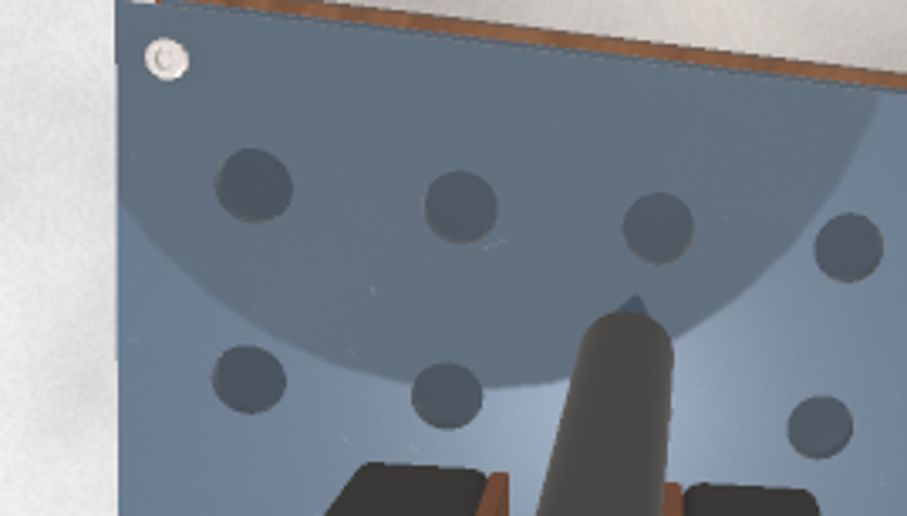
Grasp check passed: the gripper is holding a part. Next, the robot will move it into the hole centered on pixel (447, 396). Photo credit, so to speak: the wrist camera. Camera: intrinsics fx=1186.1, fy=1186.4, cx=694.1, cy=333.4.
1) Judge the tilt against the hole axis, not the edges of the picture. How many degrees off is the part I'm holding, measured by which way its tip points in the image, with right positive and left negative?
5°
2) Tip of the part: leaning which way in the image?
Right
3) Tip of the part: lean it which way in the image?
Left
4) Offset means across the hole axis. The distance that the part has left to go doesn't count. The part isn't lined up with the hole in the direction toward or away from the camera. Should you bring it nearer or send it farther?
Farther
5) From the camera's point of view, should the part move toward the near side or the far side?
Toward the far side.
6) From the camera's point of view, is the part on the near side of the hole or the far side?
The near side.
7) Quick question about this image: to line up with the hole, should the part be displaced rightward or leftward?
It should be displaced leftward.
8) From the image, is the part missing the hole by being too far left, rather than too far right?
No
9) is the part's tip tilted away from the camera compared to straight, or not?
no
